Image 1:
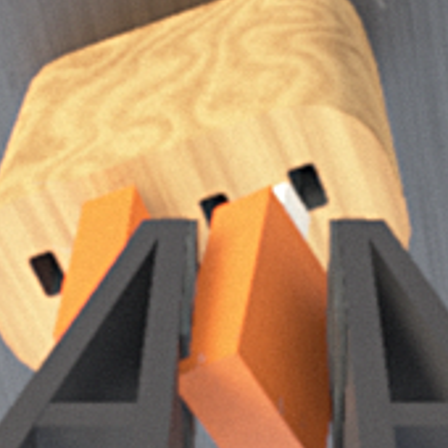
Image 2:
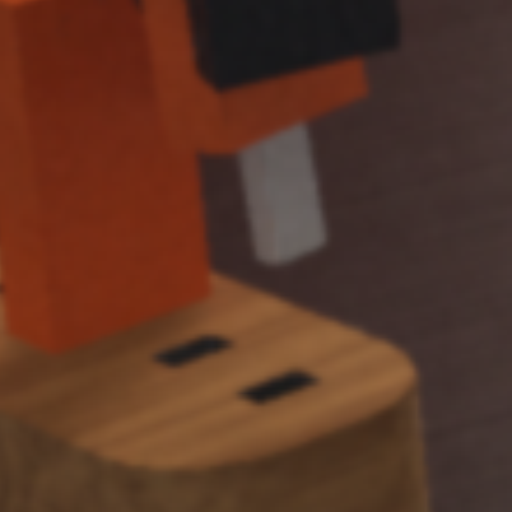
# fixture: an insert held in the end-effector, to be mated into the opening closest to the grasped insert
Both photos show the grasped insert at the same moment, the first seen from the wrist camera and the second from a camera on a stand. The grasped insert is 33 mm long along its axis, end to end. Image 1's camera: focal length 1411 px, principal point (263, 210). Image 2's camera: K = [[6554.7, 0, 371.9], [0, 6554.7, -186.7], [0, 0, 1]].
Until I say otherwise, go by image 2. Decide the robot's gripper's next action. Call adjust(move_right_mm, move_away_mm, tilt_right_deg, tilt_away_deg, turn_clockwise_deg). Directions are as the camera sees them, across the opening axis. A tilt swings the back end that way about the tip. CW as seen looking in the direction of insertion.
adjust(-1.8, -2.6, 4, -6, 10)
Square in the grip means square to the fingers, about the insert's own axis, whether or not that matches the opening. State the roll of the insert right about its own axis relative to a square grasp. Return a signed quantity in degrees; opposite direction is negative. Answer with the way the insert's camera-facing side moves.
30
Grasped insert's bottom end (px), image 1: (288, 204)
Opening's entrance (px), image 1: (308, 187)
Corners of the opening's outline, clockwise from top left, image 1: (286, 170), (313, 161), (330, 204), (303, 213)
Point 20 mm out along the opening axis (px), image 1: (316, 293)
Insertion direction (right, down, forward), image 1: [-0.01, -0.47, 0.88]
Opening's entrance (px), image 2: (278, 387)
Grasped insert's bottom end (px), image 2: (292, 252)
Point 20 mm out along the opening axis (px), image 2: (246, 92)
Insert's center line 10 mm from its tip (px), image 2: (265, 101)
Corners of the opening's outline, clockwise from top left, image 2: (233, 393), (296, 369), (322, 380), (260, 404)
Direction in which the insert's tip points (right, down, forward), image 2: [0.17, 0.96, 0.21]
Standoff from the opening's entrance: 8.0 mm
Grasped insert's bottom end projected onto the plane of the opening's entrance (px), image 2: (304, 368)
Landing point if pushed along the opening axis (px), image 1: (287, 166)
